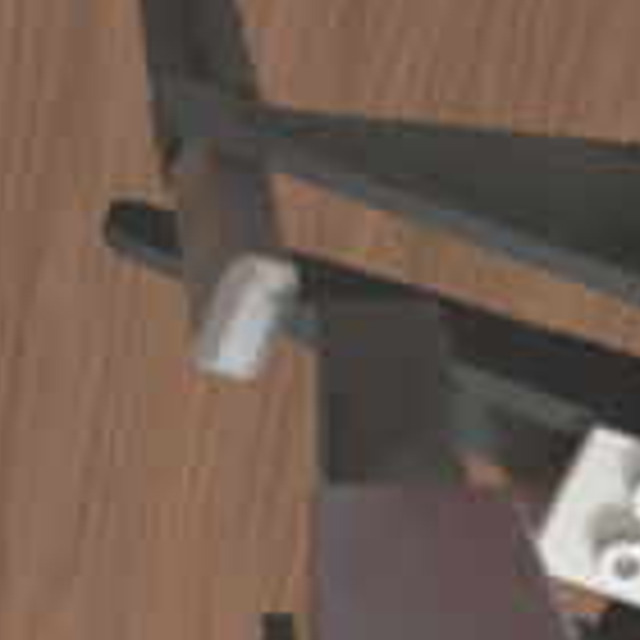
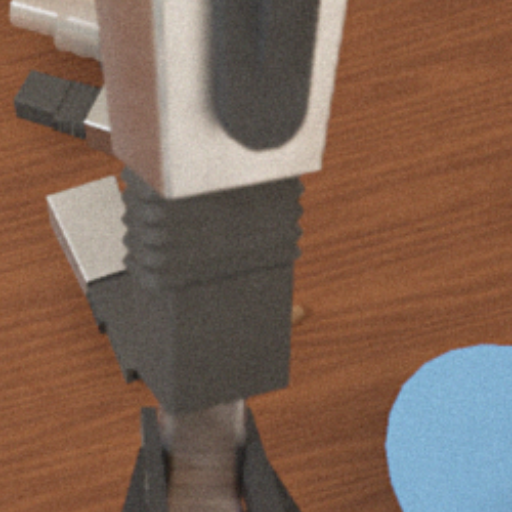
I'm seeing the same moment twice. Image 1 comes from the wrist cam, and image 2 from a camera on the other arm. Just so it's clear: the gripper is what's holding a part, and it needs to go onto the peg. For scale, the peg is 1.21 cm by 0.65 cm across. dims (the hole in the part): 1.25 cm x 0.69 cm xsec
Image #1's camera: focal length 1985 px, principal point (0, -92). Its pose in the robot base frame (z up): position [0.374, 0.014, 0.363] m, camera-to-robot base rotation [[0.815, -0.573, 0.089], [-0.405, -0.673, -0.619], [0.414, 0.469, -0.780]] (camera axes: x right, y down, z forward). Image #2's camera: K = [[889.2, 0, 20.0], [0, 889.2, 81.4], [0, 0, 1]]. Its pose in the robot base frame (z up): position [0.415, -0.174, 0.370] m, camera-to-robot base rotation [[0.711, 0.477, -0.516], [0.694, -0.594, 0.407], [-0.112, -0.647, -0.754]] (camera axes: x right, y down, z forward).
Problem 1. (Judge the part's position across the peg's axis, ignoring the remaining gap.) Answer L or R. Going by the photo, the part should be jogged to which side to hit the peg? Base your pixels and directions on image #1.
L
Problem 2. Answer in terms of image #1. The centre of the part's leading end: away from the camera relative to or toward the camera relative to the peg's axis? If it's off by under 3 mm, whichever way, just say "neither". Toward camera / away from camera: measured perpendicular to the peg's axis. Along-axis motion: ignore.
Away
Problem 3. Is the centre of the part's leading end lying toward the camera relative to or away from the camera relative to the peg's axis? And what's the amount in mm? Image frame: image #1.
7 mm away
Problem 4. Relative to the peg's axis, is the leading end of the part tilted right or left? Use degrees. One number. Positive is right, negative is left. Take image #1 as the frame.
4
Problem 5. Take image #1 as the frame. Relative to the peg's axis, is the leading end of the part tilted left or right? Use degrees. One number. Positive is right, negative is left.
4
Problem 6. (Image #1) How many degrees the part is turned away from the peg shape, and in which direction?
21° counterclockwise
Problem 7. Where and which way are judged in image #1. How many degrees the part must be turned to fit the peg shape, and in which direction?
21° clockwise
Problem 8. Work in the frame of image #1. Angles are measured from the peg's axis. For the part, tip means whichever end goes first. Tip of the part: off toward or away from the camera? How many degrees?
Away, 2°
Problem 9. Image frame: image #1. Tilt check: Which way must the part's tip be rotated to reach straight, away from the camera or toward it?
The tip must be rotated 2° toward the camera.
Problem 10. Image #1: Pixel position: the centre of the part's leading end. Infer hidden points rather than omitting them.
(376, 380)
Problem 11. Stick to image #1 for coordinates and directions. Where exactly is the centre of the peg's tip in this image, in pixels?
(246, 328)
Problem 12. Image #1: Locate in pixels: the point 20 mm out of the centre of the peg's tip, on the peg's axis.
(272, 467)
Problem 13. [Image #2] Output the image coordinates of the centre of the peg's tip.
(204, 321)
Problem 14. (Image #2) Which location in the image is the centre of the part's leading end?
(210, 378)
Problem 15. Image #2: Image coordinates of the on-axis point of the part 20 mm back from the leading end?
(212, 232)
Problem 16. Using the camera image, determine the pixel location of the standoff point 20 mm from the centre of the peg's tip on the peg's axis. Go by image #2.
(207, 192)
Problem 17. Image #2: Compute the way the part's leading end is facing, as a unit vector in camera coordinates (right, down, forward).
[0.05, 0.95, 0.30]
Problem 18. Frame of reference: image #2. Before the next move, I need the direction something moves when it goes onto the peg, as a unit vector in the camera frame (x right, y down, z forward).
[0.06, 0.93, 0.37]
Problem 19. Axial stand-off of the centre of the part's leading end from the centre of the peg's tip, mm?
1 mm
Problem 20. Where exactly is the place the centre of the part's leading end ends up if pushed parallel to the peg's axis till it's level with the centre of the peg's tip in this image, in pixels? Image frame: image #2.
(210, 382)
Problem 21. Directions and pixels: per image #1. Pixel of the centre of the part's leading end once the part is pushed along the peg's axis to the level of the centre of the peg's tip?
(374, 375)
